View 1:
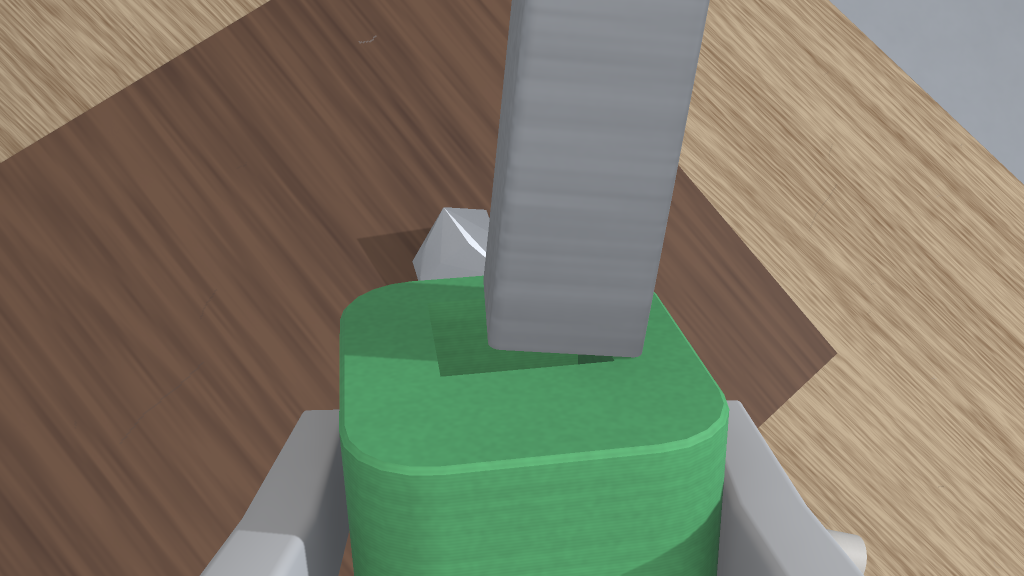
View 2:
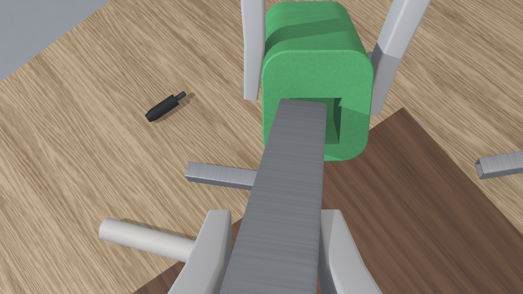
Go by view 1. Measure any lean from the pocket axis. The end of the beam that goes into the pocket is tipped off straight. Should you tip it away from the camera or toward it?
toward

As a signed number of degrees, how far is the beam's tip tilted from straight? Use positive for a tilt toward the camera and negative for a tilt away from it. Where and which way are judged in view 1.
-4°

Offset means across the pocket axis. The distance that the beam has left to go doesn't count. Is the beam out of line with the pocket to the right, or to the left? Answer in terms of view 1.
right

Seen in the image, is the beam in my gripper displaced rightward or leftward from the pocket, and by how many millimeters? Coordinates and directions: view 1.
Rightward, 4.5 mm

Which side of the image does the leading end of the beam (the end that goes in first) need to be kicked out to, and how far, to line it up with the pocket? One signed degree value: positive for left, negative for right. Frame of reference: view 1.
-7°

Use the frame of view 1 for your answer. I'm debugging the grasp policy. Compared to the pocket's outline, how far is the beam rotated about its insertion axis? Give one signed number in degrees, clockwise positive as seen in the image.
5°

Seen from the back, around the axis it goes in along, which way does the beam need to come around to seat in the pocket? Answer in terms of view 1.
Counterclockwise

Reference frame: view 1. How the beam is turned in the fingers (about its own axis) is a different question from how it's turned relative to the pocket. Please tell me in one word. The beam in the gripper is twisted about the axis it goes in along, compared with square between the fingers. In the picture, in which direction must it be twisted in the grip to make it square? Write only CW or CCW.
CCW
